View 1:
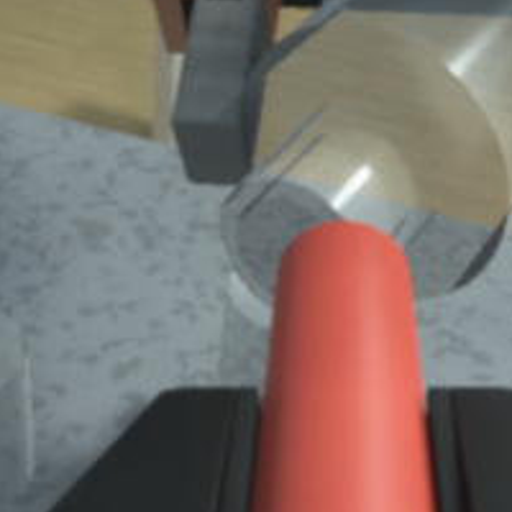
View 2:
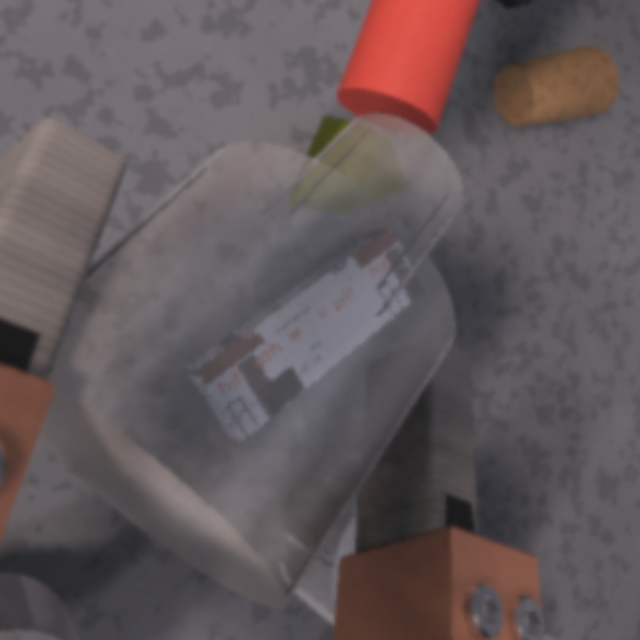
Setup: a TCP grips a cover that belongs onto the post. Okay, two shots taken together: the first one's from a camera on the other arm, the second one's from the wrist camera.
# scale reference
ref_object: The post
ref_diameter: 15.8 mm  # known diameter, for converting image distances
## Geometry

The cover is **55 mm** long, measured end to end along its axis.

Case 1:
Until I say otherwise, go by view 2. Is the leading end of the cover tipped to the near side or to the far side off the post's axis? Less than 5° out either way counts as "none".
Far side
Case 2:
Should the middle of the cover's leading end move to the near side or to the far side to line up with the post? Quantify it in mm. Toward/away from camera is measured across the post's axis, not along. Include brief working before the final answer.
View 2: leading end at (403, 169), post at (386, 112)
View 1: leading end at (291, 256), post at (343, 282)
Let g be the gap along the axis, d the offset away from view 2's camera, and s the offset to the right in view 2
s ≈ 5.2 mm
In view 2 it looks 7.2 mm out along the axis: 0.95 g + 0.31 d - 0.01 s = 7.2
In view 1 it looks 3.1 mm out along the axis: 0.48 g - 0.72 d + 0.5 s = 3.1
Solving: g = 6.5 mm, d = 3.6 mm
Answer: Near side, 3.6 mm
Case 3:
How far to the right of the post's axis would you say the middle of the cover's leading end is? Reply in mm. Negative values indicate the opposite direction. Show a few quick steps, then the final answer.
Leading end at (403, 169), post at (386, 112)
Gap along the axis ≈ 6.5 mm
Pushed straight on, it lands at (416, 130)
Its miss has a component of 34.3 px right
Scale that way ≈ 6.63 px/mm
Offset = 34.3 / 6.63 = 5.2 mm
Answer: +5.2
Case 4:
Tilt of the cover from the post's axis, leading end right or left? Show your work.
Leading end at (403, 169)
50 mm back along its center line: (164, 449)
If it were straight, that would be at (285, 514)
The difference has a component of 126.2 px left
At about 8.31 px/mm, that's 126.2 / 8.31 = 15.2 mm
Its tail end leans asin(15.2 / 50) = 18° that way, so its leading end points right
Answer: Right
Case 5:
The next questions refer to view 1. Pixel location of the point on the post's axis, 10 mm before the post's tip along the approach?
(343, 243)
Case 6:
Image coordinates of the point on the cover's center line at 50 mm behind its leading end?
(455, 79)
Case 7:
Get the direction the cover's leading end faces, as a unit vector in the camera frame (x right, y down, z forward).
[-0.47, 0.66, -0.59]
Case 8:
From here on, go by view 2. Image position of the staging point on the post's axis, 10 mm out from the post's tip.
(364, 174)
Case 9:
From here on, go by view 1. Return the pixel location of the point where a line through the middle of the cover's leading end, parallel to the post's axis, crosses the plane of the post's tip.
(289, 282)
